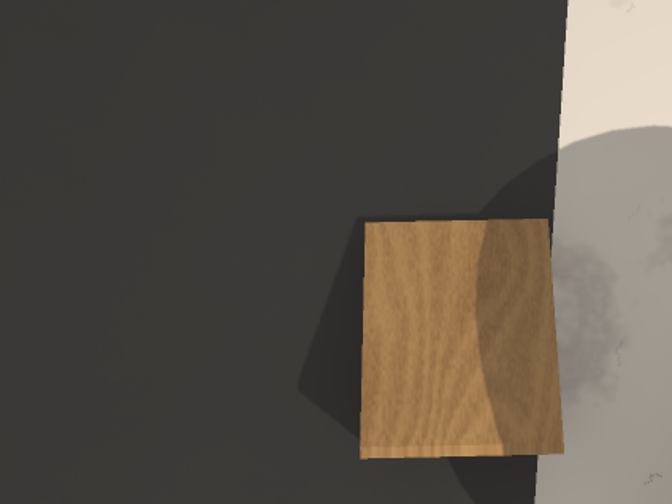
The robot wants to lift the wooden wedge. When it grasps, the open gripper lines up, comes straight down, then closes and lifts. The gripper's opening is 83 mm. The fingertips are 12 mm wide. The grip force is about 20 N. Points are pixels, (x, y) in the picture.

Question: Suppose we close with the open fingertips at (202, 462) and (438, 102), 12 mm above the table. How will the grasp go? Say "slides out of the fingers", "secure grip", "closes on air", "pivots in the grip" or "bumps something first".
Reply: closes on air
